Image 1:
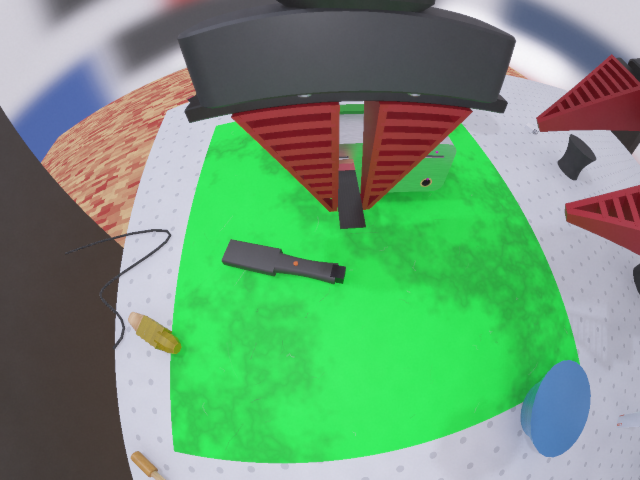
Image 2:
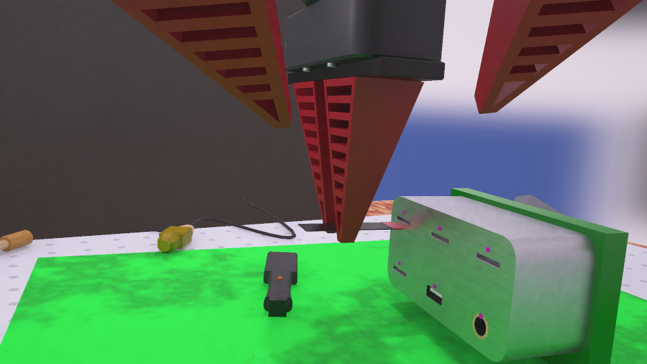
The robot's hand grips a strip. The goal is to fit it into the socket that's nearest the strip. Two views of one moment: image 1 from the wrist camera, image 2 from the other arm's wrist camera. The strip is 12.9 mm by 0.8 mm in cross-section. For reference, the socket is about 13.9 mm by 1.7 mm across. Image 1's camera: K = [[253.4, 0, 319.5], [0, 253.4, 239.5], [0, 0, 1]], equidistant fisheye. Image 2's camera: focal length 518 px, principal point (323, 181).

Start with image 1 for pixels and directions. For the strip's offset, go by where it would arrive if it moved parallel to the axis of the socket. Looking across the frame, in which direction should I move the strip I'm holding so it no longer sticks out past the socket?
To the left.
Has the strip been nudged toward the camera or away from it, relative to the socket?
Away from it
